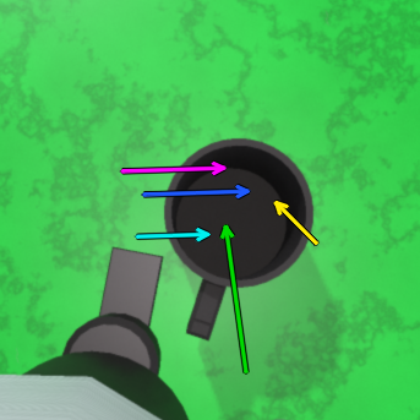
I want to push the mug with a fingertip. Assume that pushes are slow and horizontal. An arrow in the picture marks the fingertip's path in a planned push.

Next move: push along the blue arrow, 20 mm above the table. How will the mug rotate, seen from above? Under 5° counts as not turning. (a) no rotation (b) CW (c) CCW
b

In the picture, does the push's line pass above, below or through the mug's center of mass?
Above it

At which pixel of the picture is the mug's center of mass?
(230, 230)

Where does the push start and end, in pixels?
From (144, 194) to (247, 191)
